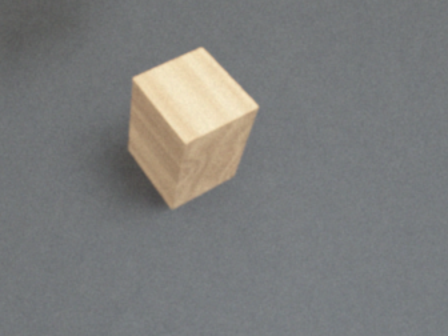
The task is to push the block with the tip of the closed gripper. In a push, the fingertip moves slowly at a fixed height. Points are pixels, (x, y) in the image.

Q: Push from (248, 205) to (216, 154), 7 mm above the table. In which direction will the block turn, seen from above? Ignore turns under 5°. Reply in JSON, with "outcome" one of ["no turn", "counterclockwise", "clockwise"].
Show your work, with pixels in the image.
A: In the image, it goes mostly up.
The center of mass is at (186, 130). Projected to the push's height, it's at (181, 155).
The push's line passes right of the center of mass.
Pushing up, right of the center of mass, turns it counterclockwise.
Answer: {"outcome": "counterclockwise"}
